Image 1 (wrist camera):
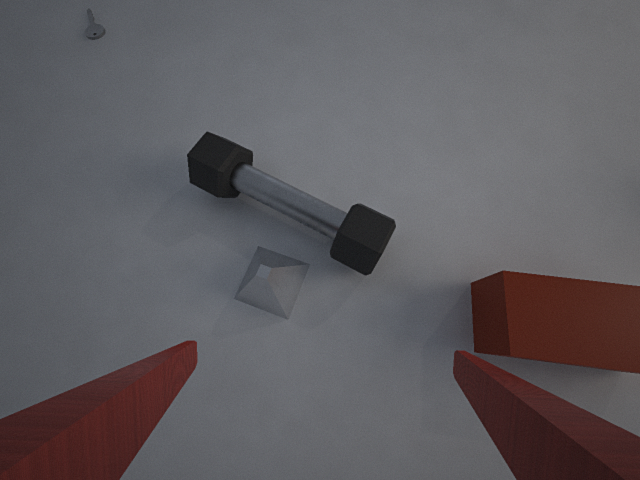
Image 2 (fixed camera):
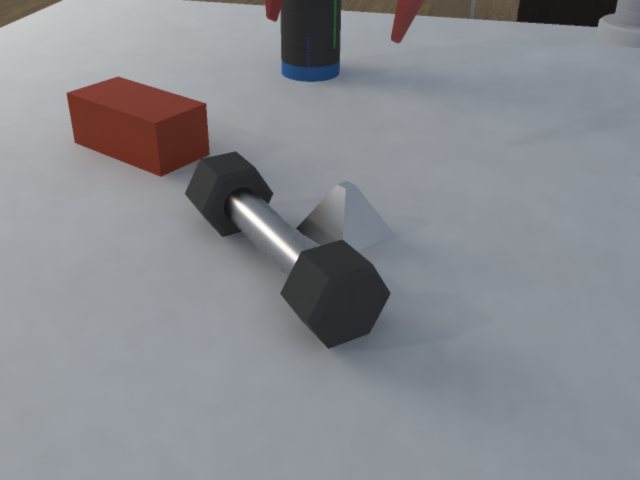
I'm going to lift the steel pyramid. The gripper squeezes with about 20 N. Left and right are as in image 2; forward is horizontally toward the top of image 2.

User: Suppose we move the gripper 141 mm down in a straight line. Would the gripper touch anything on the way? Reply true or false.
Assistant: true
